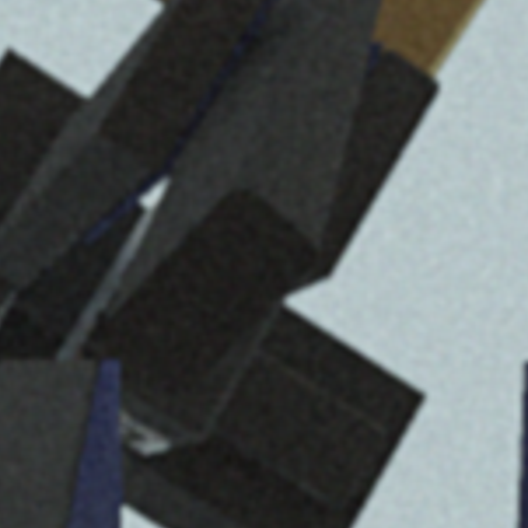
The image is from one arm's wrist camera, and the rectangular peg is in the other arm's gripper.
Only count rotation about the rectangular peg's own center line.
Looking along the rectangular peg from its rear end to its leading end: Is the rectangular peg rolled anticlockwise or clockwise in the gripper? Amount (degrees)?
Anticlockwise, 7°
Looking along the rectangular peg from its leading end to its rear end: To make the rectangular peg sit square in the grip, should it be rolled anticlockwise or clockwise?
Anticlockwise
